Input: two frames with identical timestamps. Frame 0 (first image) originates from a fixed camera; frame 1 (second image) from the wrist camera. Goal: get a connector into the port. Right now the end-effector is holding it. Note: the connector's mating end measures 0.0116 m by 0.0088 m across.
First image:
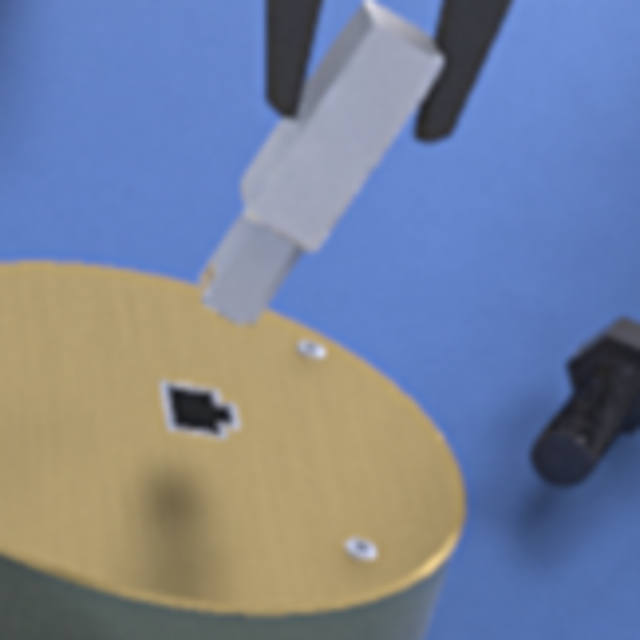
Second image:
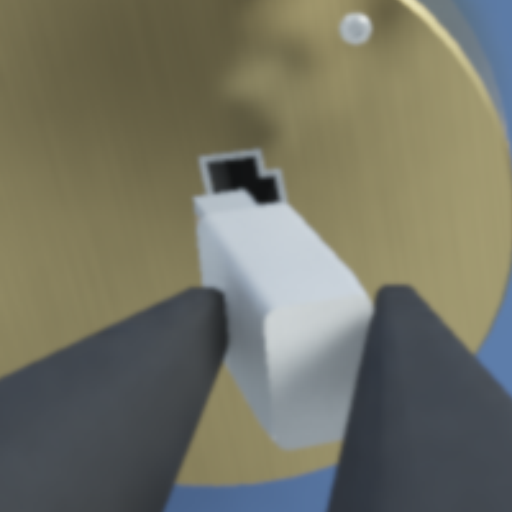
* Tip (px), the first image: [219, 302]
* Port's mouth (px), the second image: [239, 196]
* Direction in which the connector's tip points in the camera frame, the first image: [-0.47, 0.81, 0.36]
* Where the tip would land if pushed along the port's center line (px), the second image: [235, 179]
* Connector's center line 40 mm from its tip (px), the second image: [304, 347]
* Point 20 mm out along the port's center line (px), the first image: [226, 293]
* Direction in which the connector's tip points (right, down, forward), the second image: [-0.36, -0.32, 0.87]
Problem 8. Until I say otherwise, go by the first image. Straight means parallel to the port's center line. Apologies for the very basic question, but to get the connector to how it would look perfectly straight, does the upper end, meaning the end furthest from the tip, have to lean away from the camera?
No
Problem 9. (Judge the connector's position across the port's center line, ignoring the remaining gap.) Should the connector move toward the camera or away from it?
toward
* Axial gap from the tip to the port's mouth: 16.9 mm
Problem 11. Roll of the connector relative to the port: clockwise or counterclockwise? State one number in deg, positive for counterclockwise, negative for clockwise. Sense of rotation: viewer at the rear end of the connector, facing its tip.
-6
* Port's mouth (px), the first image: [193, 409]
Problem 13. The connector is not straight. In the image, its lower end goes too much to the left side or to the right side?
left
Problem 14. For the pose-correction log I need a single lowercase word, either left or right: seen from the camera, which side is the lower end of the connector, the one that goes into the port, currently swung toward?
left
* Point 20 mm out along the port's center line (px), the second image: [225, 266]
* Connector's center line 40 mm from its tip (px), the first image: [375, 72]
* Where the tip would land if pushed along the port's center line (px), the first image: [191, 400]
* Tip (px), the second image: [223, 236]
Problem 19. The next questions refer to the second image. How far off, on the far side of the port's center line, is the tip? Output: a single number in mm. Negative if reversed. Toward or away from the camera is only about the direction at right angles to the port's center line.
-2.6
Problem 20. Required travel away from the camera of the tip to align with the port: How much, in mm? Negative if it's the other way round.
2.6
